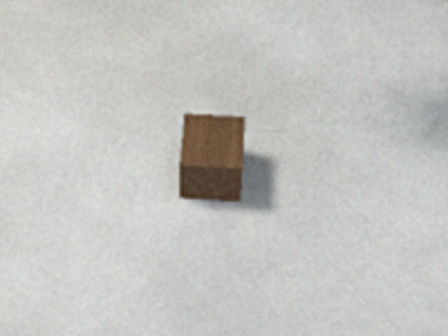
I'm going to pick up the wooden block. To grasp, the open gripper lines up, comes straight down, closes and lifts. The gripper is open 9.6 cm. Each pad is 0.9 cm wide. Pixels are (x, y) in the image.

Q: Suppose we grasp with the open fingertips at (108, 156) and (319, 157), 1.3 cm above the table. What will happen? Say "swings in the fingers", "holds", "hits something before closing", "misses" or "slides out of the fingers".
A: holds
